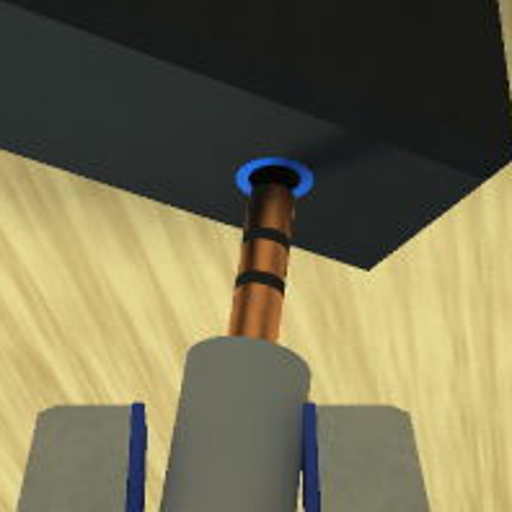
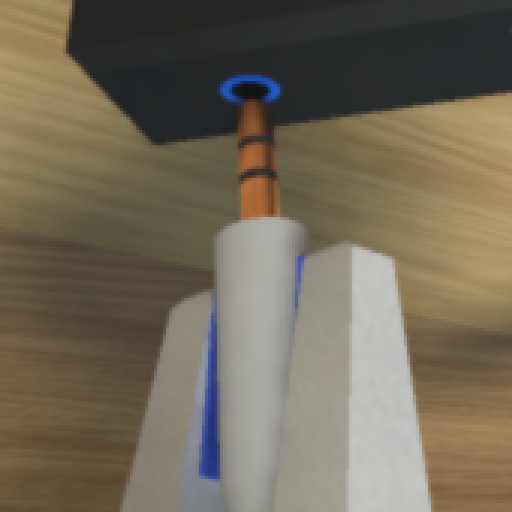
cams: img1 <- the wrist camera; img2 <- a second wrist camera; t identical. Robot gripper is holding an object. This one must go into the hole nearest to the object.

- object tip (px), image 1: x=273, y=191
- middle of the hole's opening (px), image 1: x=274, y=179
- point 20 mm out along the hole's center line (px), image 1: x=271, y=441
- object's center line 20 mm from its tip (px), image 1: x=235, y=454
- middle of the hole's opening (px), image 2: x=250, y=90
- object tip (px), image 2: x=254, y=105
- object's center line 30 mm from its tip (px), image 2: x=271, y=423
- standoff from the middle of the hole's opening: 1.4 mm
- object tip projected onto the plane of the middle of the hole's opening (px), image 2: x=255, y=92
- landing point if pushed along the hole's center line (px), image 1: x=273, y=175
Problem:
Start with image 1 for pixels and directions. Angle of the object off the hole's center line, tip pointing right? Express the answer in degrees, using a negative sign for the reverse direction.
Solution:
6.3
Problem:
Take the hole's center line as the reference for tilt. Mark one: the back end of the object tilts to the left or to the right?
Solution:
left
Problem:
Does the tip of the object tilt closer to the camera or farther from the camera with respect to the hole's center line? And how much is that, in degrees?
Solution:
farther, 0.8°
